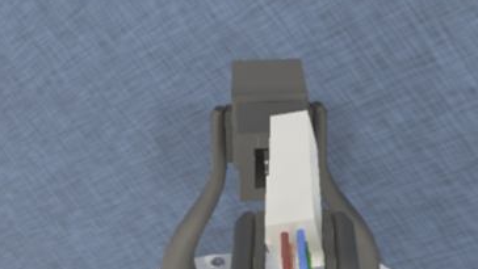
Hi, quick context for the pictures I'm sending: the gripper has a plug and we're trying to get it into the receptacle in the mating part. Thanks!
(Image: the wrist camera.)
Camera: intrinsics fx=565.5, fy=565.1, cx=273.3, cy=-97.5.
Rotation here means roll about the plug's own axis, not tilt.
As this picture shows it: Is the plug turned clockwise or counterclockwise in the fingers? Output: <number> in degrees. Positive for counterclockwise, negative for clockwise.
11
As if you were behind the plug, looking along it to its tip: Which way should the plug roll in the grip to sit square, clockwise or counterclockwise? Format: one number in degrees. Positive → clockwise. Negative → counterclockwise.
11
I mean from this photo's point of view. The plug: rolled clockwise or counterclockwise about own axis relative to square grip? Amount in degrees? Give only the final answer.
counterclockwise, 11°
